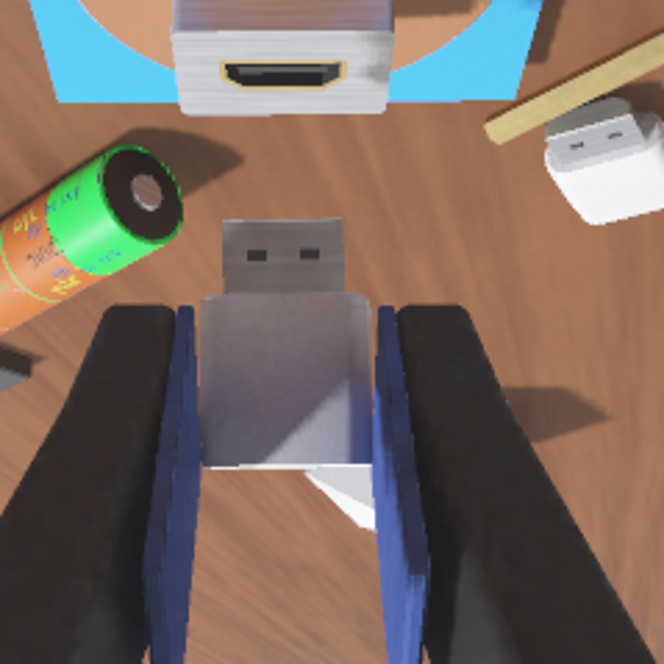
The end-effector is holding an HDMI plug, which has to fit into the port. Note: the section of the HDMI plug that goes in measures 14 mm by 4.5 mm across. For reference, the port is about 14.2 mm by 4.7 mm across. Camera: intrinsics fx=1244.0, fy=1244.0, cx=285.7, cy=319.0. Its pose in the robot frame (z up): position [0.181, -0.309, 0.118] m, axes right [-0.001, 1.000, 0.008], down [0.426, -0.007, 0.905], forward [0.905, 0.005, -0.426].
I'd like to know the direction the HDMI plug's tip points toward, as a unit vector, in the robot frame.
[-0.28, -0.01, -0.96]
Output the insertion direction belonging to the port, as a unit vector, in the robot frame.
[0.00, 0.00, -1.00]
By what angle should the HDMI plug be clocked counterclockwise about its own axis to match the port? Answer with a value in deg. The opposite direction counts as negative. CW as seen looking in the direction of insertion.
0.0
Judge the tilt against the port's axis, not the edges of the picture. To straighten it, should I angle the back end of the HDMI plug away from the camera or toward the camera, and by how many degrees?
Toward the camera, 16.3 degrees
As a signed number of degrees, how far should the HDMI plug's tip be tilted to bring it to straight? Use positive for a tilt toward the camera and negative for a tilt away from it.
-16.3°
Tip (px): (282, 223)
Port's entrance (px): (283, 74)
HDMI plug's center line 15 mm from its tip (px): (284, 349)
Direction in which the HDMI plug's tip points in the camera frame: [-0.02, -0.99, 0.16]
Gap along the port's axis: 2.08 cm
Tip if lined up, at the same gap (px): (284, 220)
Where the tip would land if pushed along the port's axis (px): (281, 78)
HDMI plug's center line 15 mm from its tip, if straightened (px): (283, 339)
